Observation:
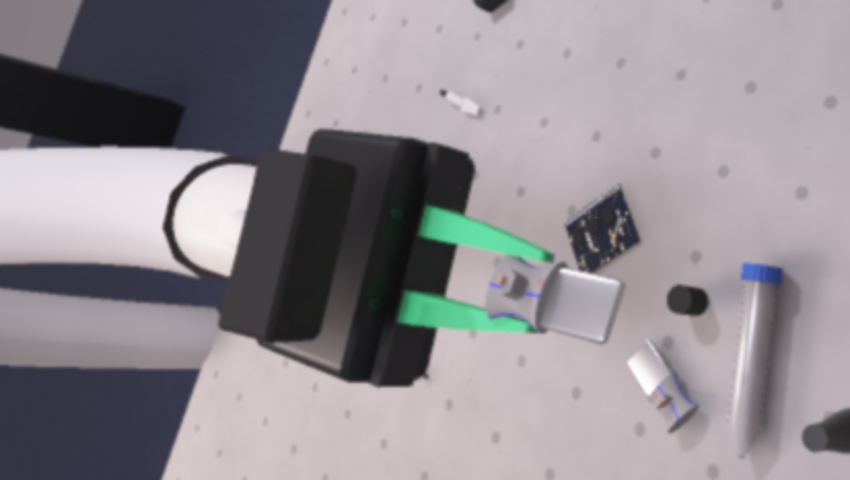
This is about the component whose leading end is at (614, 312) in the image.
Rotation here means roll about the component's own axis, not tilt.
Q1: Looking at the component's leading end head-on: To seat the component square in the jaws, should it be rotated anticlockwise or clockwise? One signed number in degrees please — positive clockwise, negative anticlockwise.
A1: -11
